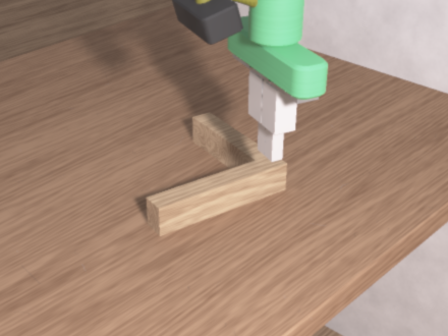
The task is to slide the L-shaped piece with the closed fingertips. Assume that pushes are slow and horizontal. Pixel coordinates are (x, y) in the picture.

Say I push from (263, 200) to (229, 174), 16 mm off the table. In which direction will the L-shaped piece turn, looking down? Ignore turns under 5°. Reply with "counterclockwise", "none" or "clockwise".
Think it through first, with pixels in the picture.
In the picture, it goes mostly left.
The center of mass is at (224, 172).
The push's line passes through the center of mass.
Pushing left, through the center of mass, slides it with almost no turn.
Answer: none
